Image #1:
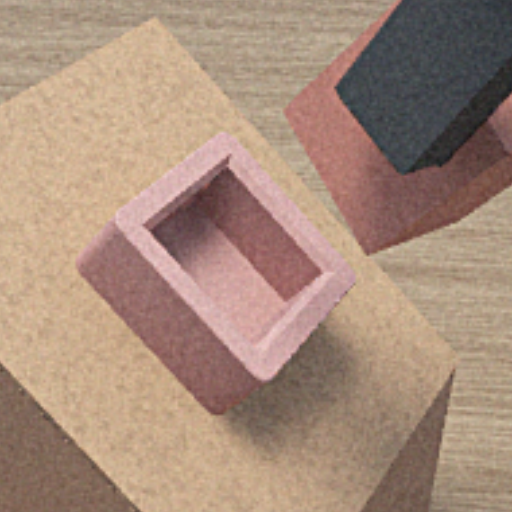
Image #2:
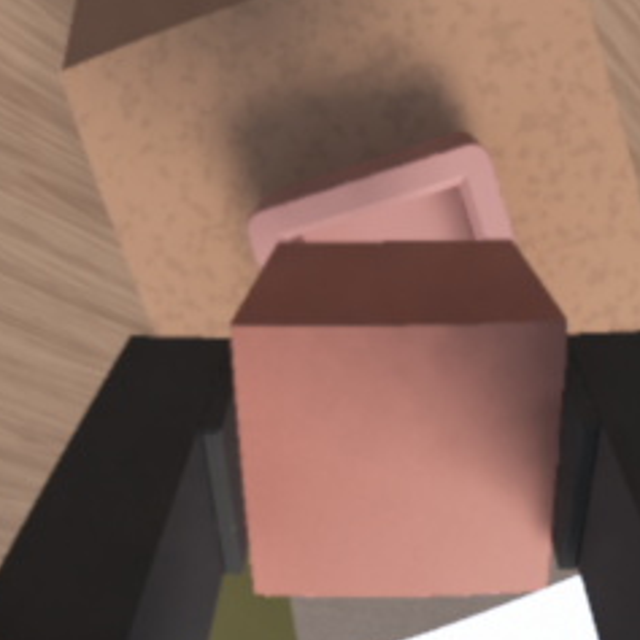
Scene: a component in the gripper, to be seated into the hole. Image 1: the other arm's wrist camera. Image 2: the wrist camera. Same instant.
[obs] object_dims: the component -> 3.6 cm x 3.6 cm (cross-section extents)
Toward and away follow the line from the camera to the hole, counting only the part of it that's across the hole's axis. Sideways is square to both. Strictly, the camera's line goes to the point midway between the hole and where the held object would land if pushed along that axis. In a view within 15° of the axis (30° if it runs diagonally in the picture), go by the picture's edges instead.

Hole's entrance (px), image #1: (245, 249)
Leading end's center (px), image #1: (373, 168)
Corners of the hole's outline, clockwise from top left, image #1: (152, 226), (231, 162), (328, 269), (259, 344)
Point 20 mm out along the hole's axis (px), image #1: (291, 207)
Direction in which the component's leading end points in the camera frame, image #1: [-0.57, 0.40, 0.72]
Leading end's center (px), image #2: (395, 350)
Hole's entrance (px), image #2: (400, 295)
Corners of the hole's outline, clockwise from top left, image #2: (288, 240), (459, 186), (508, 346), (345, 396)
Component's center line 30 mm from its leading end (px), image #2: (398, 435)
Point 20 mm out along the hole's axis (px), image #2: (403, 328)
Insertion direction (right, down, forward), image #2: [0.00, -0.17, 0.99]
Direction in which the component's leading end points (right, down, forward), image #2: [0.00, -0.15, 0.99]
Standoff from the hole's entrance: 44 mm
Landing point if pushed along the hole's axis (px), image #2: (392, 272)
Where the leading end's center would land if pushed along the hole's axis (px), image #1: (260, 265)

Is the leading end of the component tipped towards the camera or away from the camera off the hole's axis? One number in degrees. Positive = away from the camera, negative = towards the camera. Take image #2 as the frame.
1.4

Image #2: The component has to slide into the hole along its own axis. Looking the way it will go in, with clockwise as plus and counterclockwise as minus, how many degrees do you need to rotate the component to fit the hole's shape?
-17.4°

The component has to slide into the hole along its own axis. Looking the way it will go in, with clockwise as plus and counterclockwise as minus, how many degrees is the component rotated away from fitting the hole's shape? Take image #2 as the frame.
+17.4°

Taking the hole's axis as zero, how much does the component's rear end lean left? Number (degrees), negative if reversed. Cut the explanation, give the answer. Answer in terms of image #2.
0.2

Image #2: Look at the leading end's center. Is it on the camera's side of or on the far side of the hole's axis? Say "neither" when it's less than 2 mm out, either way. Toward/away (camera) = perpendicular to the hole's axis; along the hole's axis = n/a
Camera's side

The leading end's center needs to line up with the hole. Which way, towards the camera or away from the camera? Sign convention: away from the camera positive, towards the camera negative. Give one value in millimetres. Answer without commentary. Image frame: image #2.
5

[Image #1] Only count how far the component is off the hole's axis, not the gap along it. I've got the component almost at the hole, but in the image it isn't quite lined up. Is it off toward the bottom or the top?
bottom

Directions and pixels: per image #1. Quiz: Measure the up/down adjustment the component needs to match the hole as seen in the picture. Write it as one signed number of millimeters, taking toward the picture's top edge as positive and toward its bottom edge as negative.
+6 mm
